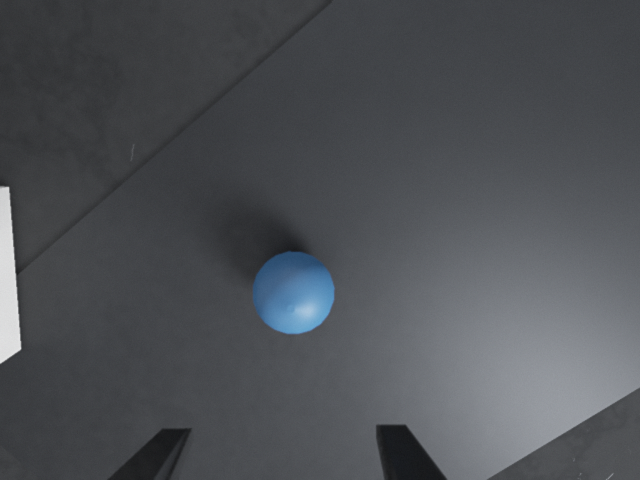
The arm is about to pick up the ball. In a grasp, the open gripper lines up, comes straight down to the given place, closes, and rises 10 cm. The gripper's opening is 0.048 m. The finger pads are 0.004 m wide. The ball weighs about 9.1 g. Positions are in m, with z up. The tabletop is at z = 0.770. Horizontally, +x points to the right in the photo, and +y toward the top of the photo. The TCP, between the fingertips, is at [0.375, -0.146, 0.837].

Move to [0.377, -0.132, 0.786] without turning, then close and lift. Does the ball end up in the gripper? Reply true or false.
true

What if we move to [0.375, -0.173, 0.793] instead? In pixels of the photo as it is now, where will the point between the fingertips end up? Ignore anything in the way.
[295, 408]

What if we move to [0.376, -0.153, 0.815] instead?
[293, 400]

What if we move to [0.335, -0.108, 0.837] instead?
[110, 295]

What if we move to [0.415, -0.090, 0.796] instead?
[410, 197]

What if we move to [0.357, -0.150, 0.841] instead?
[212, 456]

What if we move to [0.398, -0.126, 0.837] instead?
[373, 364]

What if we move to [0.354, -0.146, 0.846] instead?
[193, 457]
